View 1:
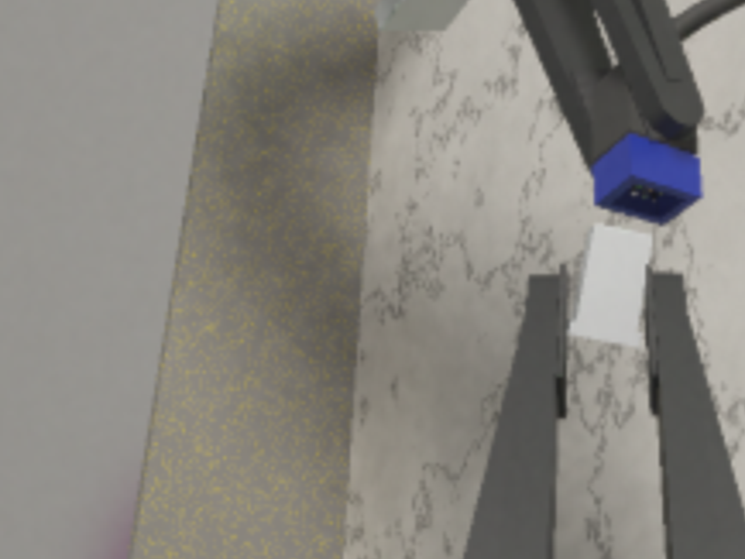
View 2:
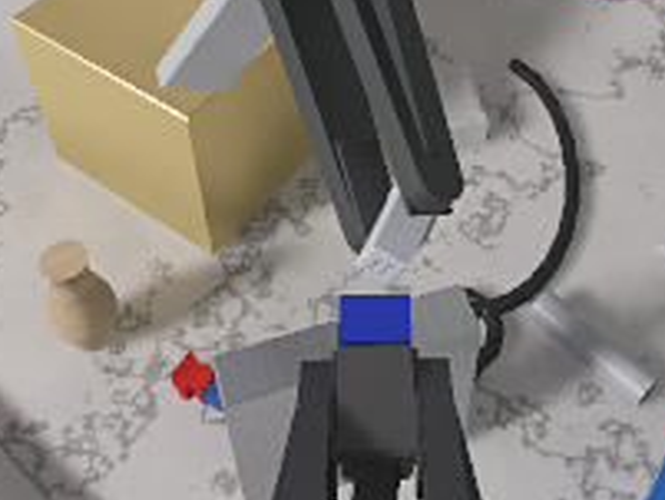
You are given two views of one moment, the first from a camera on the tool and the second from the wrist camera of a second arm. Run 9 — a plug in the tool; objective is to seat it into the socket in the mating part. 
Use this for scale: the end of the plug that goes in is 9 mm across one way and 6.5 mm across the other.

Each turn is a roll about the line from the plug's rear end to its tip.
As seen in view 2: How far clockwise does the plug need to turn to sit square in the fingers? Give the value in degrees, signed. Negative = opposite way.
9
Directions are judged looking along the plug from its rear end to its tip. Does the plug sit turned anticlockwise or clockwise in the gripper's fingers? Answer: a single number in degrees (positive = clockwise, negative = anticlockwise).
9
